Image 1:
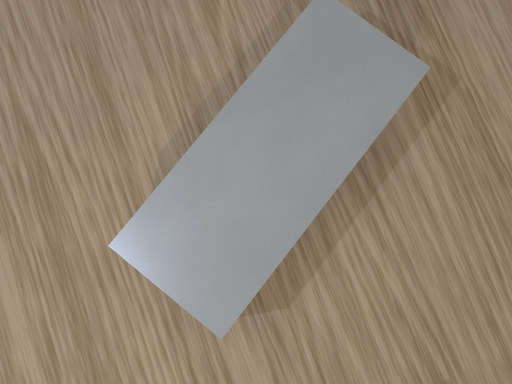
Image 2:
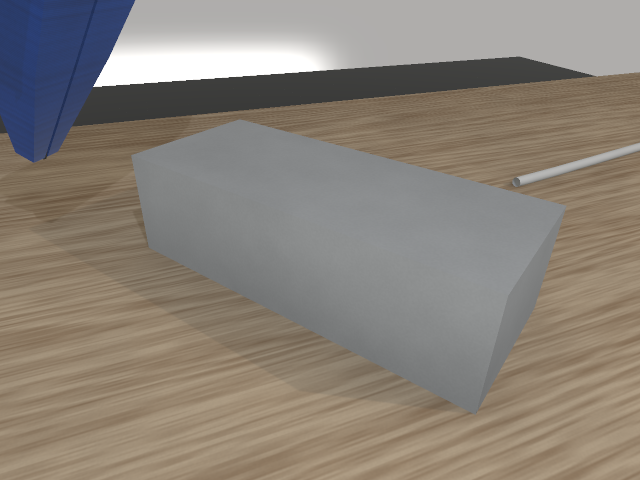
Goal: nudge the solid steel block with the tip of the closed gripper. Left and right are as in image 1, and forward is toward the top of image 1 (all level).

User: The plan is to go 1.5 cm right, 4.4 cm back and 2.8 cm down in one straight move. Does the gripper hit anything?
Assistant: Yes
